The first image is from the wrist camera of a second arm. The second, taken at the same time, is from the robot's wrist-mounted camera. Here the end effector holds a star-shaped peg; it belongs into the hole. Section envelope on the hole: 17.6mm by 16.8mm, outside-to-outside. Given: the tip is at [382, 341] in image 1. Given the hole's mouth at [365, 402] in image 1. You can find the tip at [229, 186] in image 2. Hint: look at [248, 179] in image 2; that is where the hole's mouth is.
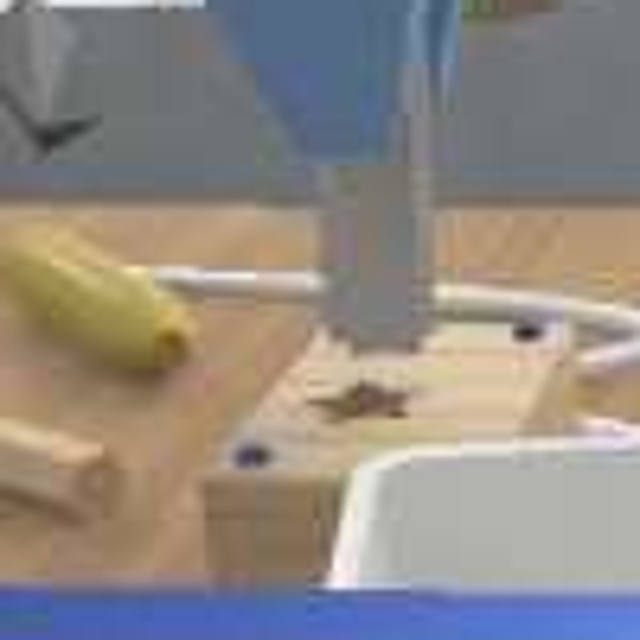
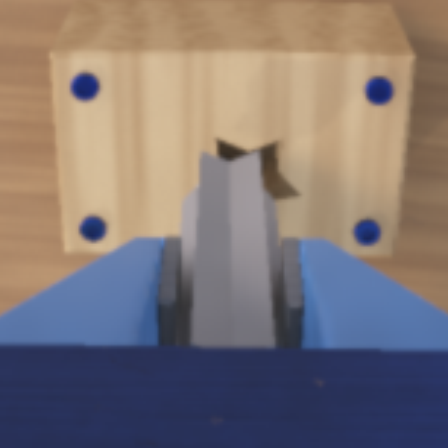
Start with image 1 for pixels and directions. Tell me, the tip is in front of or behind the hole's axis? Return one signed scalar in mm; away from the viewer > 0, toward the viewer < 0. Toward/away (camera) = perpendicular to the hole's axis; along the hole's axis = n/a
2.4
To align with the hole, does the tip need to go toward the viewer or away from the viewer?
toward
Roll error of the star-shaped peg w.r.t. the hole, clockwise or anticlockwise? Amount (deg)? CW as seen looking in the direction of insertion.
0.0°
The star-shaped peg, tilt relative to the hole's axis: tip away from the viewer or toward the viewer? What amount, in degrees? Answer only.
1.2° away
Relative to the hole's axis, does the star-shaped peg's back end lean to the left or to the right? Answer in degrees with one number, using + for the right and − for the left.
2.0
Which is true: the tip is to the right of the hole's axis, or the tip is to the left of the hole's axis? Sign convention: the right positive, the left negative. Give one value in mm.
3.0
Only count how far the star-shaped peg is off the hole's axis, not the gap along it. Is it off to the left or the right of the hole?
right
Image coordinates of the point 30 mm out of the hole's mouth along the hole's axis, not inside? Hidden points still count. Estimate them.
[343, 180]
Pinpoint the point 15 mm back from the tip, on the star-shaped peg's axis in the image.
[376, 231]
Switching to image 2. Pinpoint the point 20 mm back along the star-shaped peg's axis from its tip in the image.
[230, 245]
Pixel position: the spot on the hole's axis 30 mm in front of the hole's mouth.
[250, 274]
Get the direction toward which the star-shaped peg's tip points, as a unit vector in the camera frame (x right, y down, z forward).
[-0.01, -0.54, 0.84]
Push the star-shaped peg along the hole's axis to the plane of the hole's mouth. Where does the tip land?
[229, 166]
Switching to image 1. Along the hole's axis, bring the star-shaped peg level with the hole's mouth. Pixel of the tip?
[387, 393]
